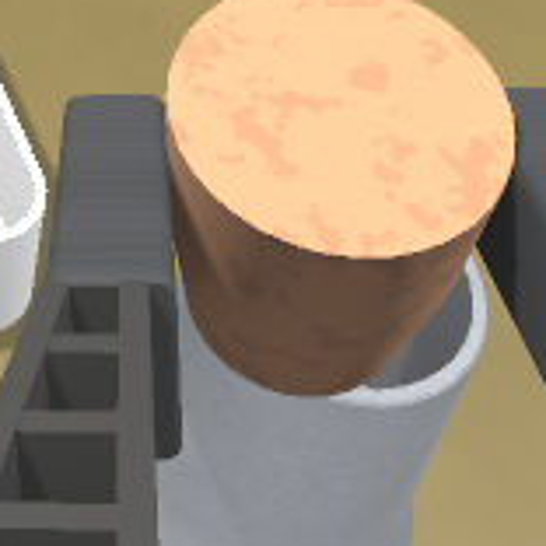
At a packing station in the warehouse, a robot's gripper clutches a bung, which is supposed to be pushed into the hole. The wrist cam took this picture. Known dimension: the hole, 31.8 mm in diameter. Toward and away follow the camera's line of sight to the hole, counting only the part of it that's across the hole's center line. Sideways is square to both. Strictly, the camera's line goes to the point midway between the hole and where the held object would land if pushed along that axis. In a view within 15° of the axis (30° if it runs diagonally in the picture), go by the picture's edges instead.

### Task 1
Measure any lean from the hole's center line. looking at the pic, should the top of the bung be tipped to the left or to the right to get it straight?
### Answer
right
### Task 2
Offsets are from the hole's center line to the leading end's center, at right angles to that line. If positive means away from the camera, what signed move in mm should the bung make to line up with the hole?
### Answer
+7.4 mm
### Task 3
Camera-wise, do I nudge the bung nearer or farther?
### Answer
farther
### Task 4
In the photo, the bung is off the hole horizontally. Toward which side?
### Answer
The left side
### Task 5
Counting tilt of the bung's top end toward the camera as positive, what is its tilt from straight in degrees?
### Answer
9.1°
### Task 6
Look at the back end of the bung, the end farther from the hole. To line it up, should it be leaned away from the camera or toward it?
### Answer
Away
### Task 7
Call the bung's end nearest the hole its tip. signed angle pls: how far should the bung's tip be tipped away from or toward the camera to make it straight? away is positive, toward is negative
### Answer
-9.1°
